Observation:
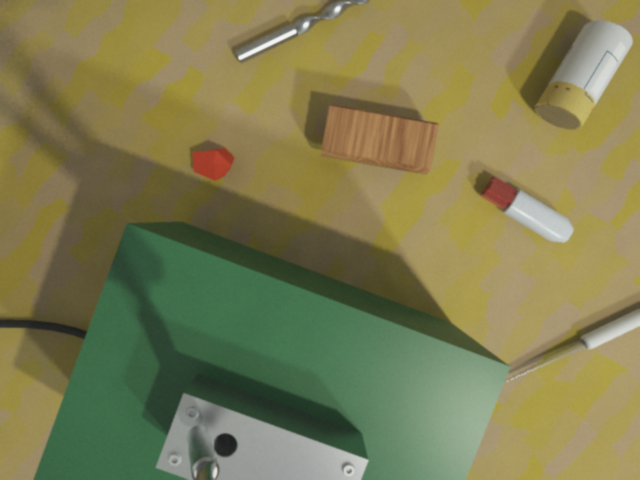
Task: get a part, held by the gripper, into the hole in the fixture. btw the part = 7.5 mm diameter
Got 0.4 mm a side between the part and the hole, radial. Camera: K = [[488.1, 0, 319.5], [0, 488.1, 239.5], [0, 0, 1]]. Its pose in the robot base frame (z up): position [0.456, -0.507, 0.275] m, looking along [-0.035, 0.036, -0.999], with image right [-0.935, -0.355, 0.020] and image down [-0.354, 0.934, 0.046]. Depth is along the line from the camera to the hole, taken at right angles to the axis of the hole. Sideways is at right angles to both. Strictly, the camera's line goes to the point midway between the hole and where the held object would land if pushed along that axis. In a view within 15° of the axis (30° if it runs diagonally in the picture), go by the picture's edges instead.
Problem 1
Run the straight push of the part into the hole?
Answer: Not yet. Tilt the part's tail end 11° left and 15° away from the camera, pivoting on its leading end. Shift the part 10.0 mm right and 2.8 mm away from the camera. Then slide it straight in.

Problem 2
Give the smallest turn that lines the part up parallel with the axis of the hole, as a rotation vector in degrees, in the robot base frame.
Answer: [-14, 12, 0]

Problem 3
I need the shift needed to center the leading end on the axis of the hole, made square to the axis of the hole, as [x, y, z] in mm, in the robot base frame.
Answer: [-9.9, 3.3, 0.0]

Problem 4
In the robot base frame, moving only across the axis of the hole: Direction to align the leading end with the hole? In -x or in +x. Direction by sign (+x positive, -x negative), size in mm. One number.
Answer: -9.9

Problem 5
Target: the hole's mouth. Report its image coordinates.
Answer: (225, 445)

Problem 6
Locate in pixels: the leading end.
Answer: (197, 436)

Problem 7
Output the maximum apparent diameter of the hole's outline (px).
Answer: 24 px

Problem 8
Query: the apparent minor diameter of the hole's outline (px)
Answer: 23 px

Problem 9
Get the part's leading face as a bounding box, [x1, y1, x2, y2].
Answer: [188, 427, 206, 445]

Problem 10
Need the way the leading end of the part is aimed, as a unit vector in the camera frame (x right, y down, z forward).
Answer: [-0.30, 0.10, 0.95]

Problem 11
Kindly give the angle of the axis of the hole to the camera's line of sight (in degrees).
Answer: 27°

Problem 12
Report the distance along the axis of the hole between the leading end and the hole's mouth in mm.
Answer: 6.9 mm

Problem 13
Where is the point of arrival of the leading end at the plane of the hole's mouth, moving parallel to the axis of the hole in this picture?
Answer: (202, 427)
